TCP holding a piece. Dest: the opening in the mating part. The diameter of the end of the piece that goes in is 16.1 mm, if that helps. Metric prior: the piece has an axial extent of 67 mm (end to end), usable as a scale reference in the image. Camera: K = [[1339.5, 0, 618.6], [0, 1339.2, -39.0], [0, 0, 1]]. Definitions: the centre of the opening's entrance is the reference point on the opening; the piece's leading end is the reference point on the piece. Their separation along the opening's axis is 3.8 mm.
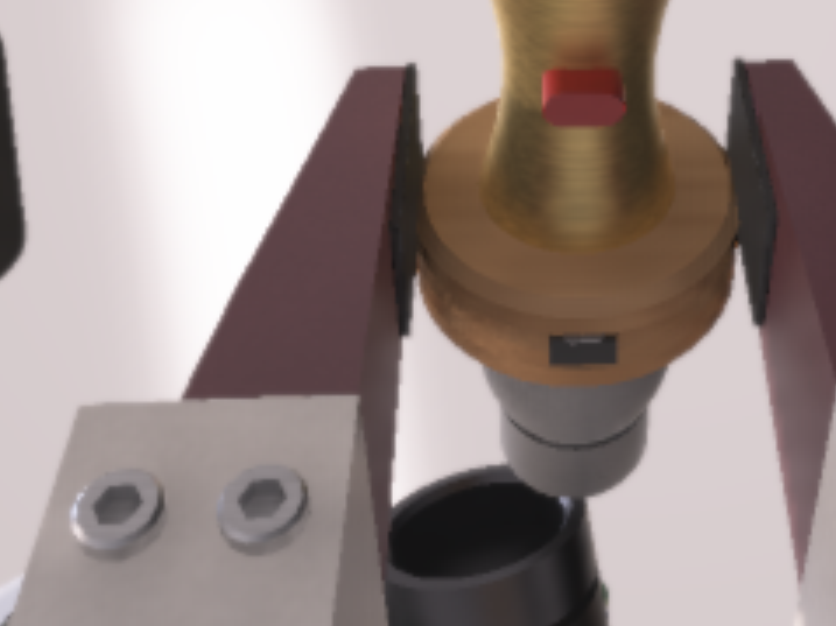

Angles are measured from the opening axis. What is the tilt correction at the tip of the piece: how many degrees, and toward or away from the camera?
28° toward the camera
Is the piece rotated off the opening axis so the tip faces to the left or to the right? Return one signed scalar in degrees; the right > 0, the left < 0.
-6
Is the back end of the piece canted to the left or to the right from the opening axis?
Right
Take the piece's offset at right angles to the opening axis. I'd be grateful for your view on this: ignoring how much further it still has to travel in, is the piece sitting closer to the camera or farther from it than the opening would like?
farther
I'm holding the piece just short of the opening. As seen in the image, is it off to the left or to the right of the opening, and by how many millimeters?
To the right, 11.7 mm
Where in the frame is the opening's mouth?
(477, 521)
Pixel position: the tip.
(573, 436)
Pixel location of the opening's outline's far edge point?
(472, 479)
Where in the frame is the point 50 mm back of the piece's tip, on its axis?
(578, 84)
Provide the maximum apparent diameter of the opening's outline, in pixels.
178 px
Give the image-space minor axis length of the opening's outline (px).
89 px
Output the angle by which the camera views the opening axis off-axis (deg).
61 degrees
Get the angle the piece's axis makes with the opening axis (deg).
29 degrees
